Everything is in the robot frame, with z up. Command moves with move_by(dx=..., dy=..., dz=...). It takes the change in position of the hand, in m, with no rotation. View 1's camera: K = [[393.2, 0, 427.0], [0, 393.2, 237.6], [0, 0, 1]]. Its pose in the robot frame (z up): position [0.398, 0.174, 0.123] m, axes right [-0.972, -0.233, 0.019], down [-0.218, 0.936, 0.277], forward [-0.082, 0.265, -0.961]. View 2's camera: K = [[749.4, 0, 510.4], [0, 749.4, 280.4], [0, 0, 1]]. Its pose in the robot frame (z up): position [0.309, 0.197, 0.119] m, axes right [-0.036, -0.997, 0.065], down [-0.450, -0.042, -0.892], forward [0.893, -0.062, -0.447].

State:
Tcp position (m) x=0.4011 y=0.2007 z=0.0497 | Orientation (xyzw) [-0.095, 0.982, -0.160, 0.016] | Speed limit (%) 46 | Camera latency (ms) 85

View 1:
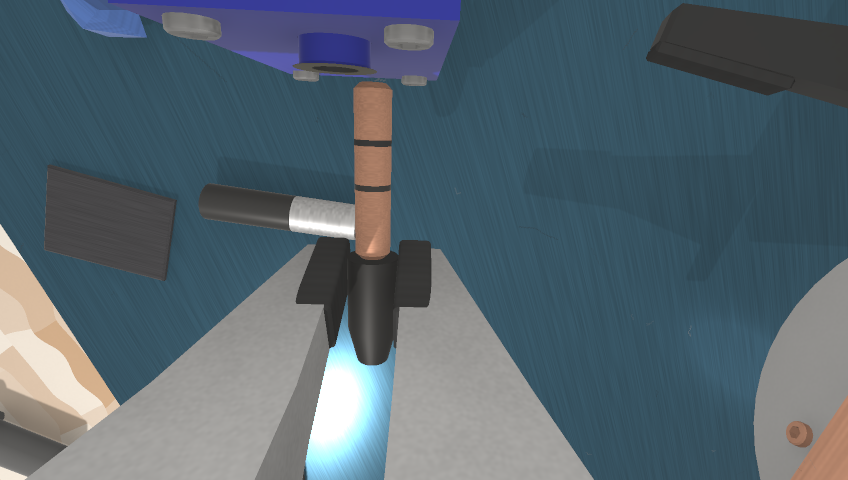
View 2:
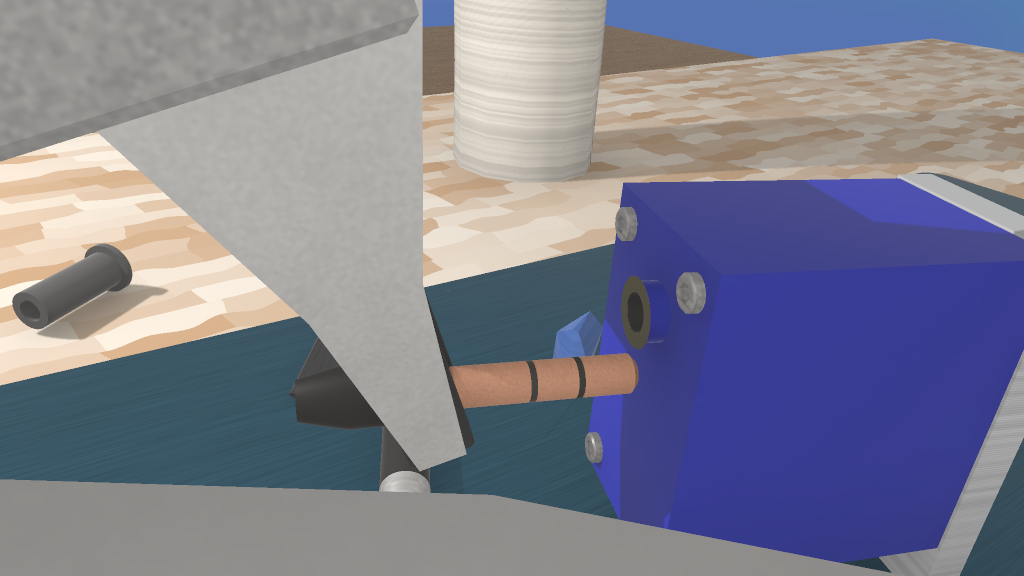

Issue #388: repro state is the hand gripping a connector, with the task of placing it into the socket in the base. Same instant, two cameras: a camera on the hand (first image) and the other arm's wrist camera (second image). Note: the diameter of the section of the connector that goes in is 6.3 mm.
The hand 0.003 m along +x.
move_by(dx=0.0030, dy=0.0000, dz=0.0000)
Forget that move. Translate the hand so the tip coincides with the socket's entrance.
move_by(dx=0.0044, dy=0.0000, dz=0.0085)
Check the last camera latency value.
85 ms
